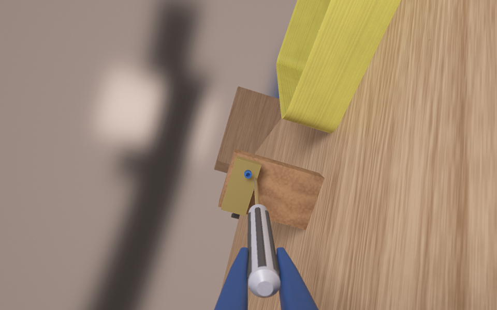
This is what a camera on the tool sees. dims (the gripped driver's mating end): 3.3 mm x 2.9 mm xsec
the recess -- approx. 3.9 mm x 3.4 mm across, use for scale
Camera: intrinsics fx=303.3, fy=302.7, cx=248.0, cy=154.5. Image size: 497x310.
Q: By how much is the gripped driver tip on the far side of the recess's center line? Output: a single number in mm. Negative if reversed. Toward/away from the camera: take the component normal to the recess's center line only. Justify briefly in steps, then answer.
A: Tip at (255, 179), recess at (248, 174)
Gap along the axis ≈ 0.2 mm
Pushed straight in, it lands at (255, 178)
Its miss has a component of 5.6 px to the far side
Scale that way ≈ 1.1 px/mm
Offset = 5.6 / 1.1 = 5.1 mm
=> 5.1
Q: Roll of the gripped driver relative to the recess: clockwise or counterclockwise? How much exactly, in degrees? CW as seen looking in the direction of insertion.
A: Unclear from this view: somewhere between 15 degrees clockwise and 49 degrees counterclockwise. A closer look or another angle would help.
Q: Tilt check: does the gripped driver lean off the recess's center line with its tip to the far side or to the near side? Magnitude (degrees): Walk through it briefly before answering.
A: If it were straight, the gripped driver would be seen about 16° from end-on
It's seen about 15° from end-on
Its rear end leans 16 - 15 = 1° to the near side, so its tip points to the far side
=> 1 degree to the far side
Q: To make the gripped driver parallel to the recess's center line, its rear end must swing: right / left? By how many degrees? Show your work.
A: Tip at (255, 179)
50 mm back along its center line: (257, 197)
If it were straight, that would be at (260, 198)
The difference has a component of 3.0 px left
At about 1.39 px/mm, that's 3.0 / 1.39 = 2.2 mm
Its rear end leans asin(2.2 / 50) = 3° that way, so its tip points right
=> 3 degrees right
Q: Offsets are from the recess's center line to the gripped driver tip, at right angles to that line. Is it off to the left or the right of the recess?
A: right
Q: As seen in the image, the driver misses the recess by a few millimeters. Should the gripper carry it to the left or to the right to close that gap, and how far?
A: To the left, 5.5 mm
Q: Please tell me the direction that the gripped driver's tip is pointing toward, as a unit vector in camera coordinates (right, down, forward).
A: [0.00, -0.18, 0.98]
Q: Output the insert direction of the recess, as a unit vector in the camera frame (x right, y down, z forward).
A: [-0.05, -0.19, 0.98]
